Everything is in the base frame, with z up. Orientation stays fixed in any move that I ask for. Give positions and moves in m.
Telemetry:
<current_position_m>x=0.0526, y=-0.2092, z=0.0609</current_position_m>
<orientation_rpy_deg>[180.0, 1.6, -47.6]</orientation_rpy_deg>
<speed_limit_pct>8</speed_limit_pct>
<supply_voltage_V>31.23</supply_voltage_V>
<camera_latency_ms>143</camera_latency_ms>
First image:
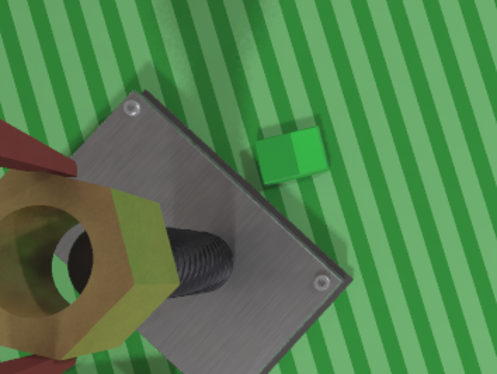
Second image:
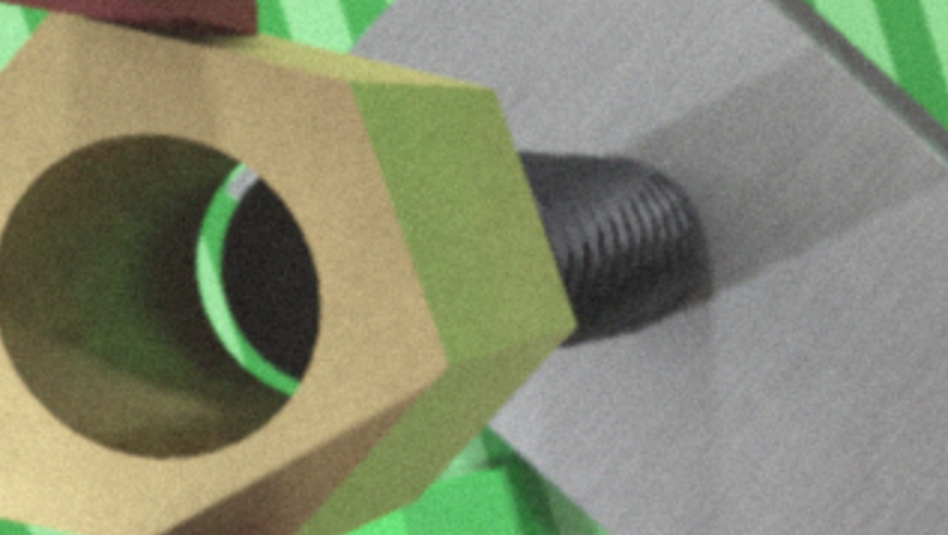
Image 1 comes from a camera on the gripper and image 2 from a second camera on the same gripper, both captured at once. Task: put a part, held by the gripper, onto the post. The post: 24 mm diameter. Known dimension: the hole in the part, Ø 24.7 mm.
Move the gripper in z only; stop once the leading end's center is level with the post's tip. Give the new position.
x=0.0526, y=-0.2092, z=0.0586
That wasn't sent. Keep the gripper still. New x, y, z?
x=0.0526, y=-0.2092, z=0.0609
